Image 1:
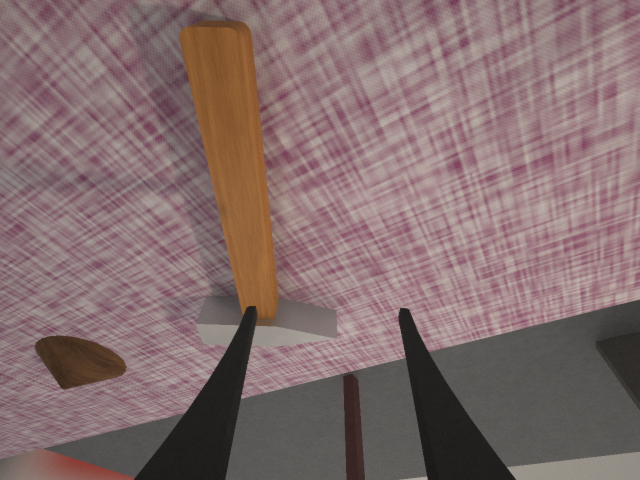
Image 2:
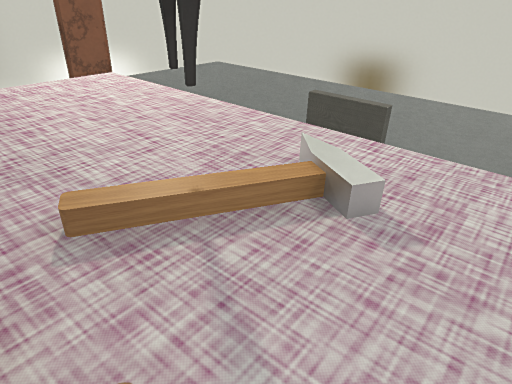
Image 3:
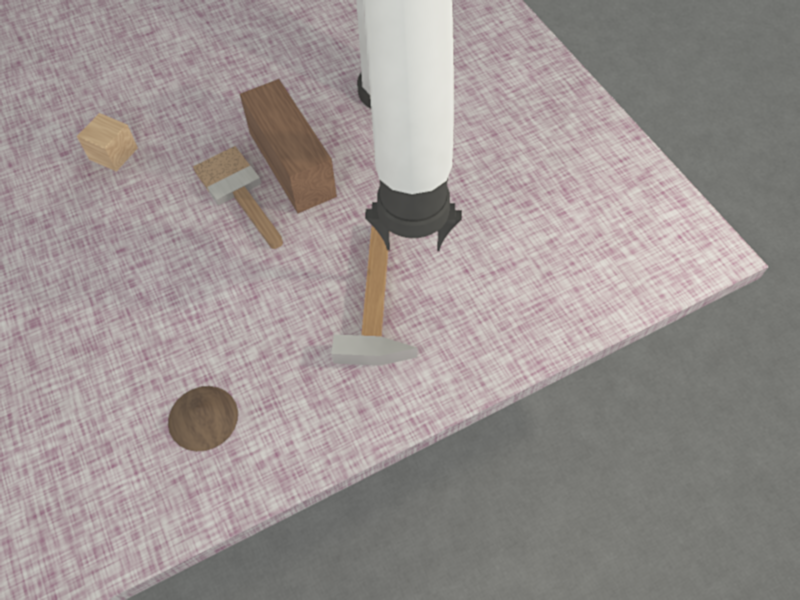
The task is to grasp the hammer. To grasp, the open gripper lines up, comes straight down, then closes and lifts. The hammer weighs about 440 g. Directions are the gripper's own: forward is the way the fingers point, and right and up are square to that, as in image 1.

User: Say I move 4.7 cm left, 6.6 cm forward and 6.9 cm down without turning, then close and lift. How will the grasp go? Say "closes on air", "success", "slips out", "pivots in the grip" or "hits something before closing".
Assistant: success
